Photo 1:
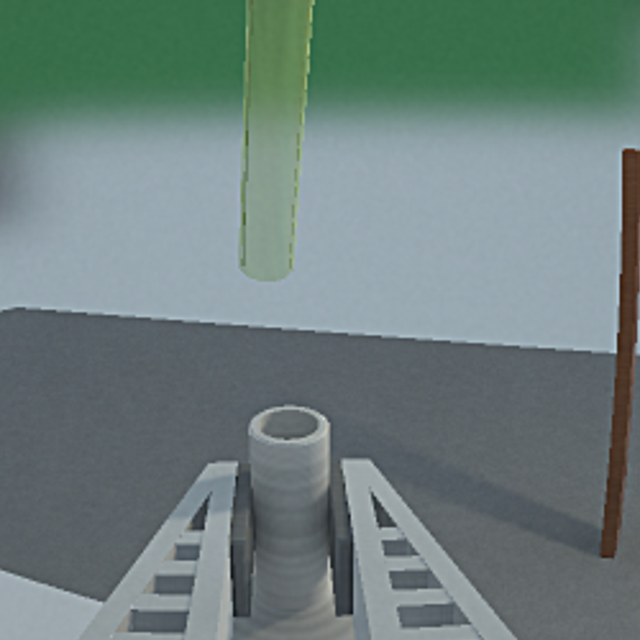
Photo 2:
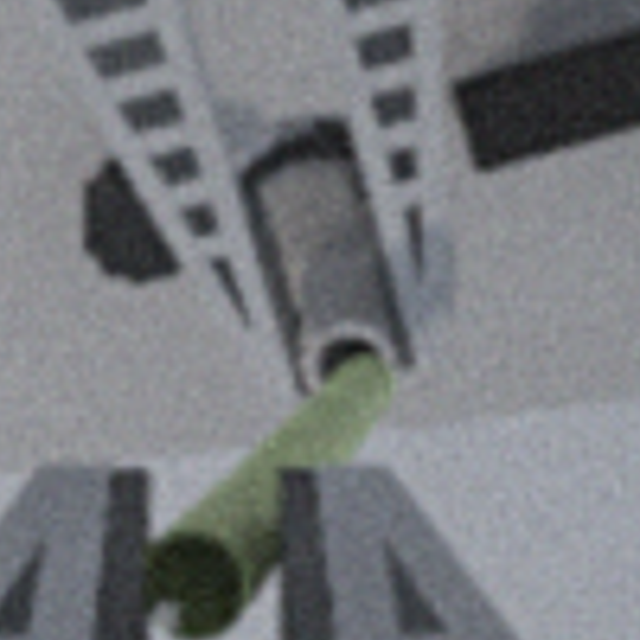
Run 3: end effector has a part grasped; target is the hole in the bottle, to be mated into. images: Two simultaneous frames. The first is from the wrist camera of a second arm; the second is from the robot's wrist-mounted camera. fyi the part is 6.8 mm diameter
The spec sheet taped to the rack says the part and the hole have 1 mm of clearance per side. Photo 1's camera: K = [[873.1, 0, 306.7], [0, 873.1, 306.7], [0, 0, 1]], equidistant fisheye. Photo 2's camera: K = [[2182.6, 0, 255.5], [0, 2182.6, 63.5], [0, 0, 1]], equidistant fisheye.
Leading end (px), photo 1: (266, 264)
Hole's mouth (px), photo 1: (288, 424)
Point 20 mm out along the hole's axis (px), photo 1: (286, 296)
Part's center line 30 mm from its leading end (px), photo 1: (278, 40)
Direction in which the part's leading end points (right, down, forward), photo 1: [-0.07, 0.77, 0.64]
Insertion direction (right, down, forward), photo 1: [0.01, 0.93, 0.38]
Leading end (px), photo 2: (367, 384)
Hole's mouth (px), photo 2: (350, 366)
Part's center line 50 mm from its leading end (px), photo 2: (326, 432)
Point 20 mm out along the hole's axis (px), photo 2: (360, 425)
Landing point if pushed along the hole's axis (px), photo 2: (352, 306)
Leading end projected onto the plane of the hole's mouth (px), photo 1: (271, 452)
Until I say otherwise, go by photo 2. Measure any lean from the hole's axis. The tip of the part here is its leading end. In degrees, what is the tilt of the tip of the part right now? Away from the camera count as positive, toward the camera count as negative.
+17°
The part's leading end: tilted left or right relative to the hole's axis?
Right
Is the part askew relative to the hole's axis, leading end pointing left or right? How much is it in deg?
Right, 5°
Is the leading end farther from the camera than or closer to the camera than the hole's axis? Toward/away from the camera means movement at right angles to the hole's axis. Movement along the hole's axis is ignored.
Closer
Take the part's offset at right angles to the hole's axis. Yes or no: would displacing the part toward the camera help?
No
